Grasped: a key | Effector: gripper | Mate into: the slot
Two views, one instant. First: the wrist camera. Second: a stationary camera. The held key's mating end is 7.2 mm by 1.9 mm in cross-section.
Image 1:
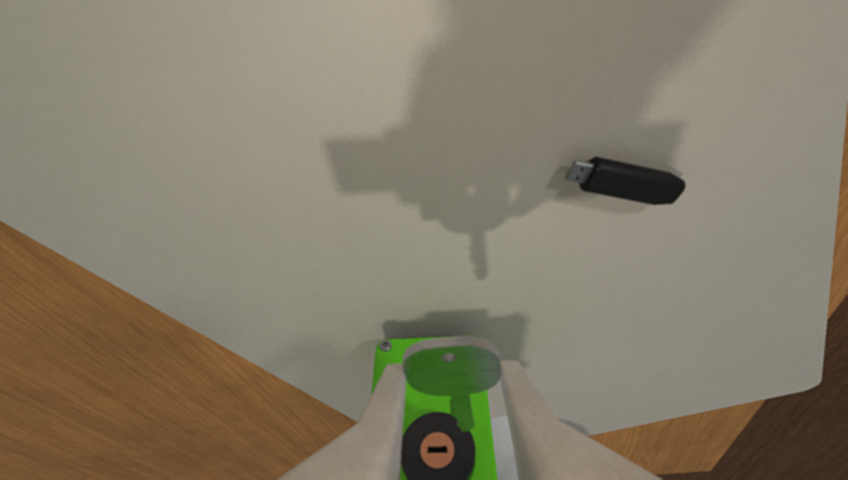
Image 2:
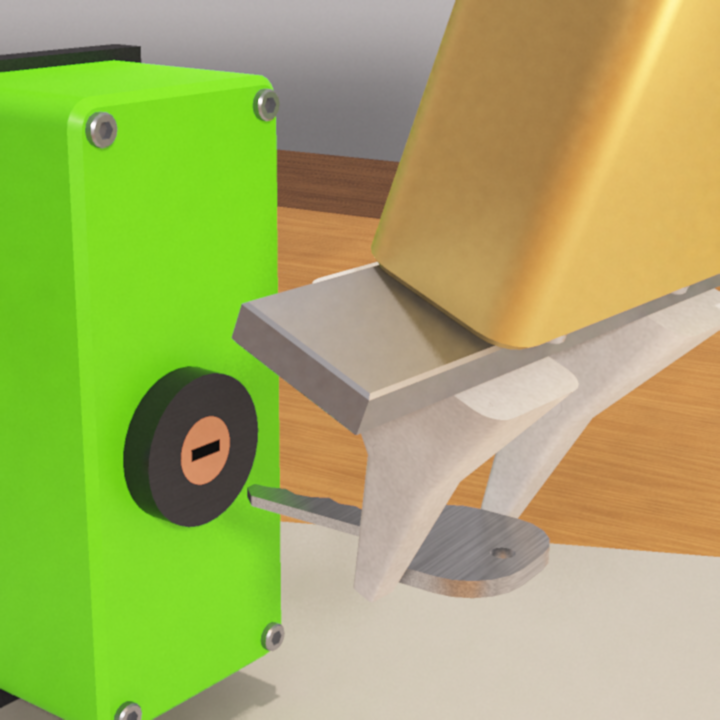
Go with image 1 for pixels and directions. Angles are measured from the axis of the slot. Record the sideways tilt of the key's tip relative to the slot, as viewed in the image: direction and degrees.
Right, 4°
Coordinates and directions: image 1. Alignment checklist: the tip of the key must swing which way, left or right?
left
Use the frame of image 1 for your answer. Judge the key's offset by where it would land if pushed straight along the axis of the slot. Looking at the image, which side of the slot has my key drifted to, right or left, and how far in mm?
Right, 11 mm
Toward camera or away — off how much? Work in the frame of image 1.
1 mm toward the camera.
